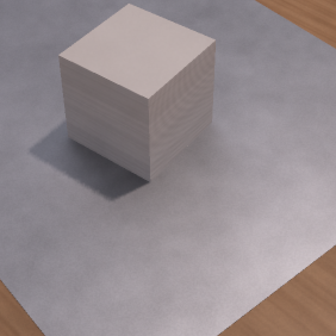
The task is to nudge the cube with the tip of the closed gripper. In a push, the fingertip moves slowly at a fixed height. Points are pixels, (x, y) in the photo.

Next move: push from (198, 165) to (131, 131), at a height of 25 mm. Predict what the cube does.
It slides, and turns clockwise by about 15° (seen from above).
